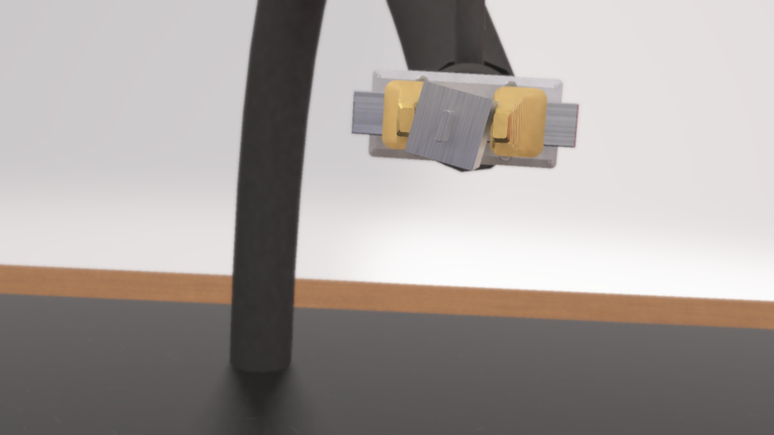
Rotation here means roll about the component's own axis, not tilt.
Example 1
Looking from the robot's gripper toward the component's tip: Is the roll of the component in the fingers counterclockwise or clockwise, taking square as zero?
Counterclockwise
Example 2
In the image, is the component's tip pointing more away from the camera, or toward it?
Toward
